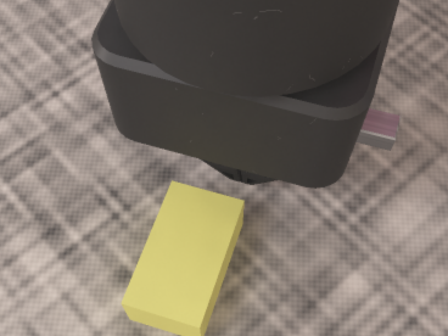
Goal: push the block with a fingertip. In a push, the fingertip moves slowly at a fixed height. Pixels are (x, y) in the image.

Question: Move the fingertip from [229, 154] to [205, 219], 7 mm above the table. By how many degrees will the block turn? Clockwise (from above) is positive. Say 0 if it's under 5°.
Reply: 0

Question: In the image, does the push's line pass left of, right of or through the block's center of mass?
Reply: Through it

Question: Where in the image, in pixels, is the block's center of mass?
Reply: [186, 260]
